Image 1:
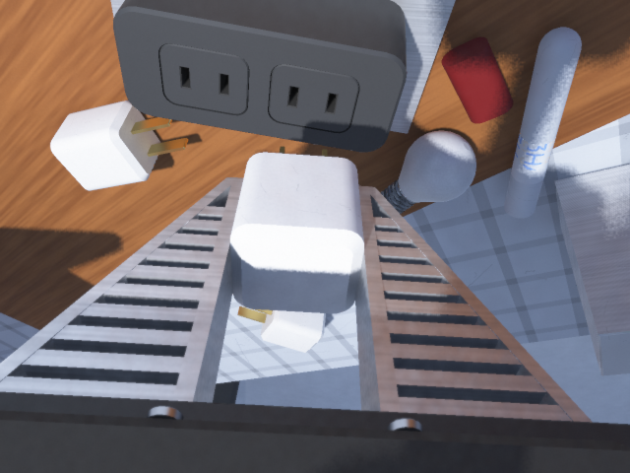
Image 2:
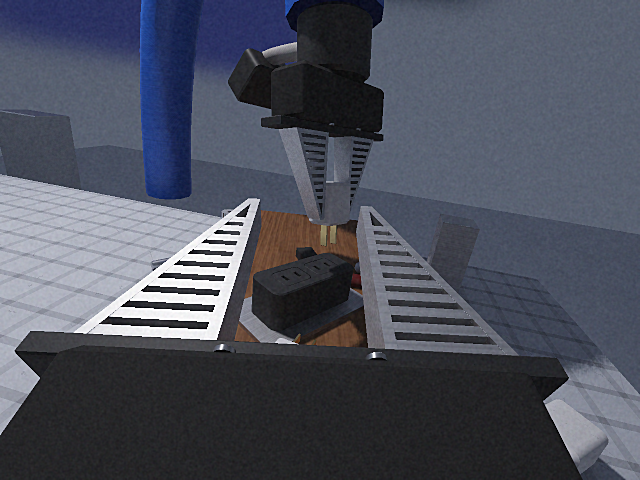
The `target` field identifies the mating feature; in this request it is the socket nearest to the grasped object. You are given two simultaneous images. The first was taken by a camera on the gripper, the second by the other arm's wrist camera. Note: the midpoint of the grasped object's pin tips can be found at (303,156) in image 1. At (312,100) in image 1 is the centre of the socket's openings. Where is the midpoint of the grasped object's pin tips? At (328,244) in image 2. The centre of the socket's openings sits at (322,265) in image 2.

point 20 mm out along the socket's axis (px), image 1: (305,140)
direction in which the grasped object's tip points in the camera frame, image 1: [0.01, -0.64, 0.77]
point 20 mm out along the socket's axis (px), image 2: (325,245)
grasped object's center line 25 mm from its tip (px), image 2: (329,216)
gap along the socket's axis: 23 mm
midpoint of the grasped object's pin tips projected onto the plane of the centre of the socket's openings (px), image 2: (325,267)
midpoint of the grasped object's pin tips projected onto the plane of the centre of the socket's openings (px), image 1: (310,110)

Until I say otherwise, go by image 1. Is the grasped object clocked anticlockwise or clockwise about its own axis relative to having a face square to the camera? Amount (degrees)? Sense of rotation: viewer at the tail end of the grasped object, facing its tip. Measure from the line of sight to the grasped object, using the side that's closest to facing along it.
0°

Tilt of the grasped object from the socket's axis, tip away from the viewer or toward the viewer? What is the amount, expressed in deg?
12° away

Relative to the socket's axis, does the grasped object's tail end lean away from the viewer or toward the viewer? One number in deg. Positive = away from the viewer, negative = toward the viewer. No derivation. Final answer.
-12

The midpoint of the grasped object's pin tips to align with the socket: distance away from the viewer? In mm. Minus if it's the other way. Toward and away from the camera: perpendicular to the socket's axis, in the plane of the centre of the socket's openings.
-4

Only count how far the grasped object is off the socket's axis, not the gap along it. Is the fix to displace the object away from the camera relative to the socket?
No

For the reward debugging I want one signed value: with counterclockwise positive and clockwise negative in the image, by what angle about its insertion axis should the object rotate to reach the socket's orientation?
-4°

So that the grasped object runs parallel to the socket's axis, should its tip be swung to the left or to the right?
right

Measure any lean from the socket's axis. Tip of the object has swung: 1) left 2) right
1
